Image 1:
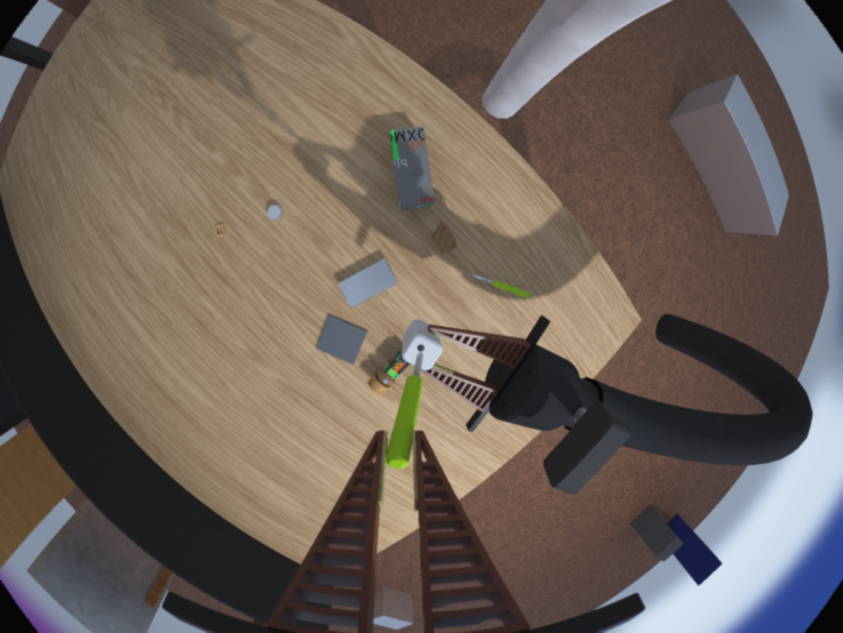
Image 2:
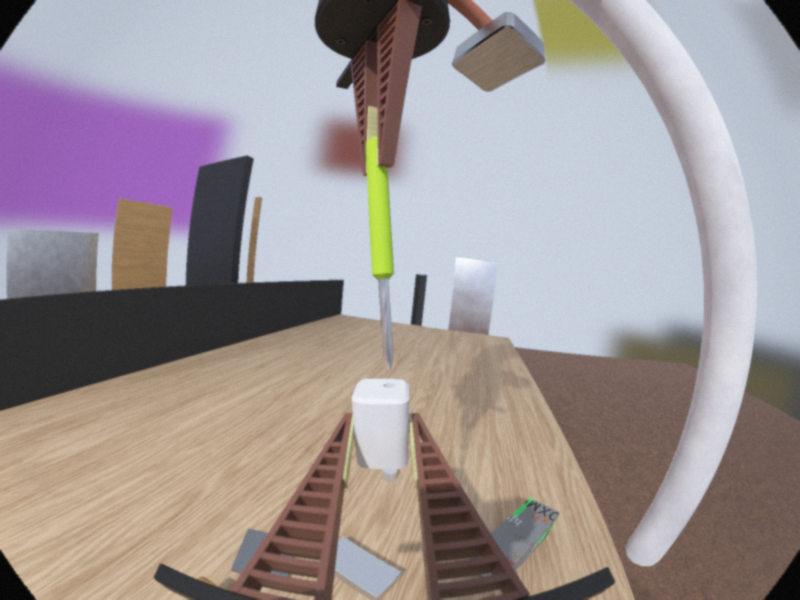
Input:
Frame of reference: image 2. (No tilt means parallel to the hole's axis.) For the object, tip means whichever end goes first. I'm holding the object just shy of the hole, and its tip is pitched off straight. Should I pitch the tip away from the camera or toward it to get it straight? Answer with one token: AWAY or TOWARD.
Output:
AWAY

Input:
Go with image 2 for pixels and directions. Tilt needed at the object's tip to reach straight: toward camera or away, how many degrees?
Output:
Away, 7°

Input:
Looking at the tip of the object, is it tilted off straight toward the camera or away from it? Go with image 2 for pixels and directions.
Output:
Toward

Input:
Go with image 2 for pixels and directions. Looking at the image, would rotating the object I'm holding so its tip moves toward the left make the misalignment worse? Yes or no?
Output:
No

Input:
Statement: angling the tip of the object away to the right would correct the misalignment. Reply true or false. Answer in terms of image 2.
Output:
false

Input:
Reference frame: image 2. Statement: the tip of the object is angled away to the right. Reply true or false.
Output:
true
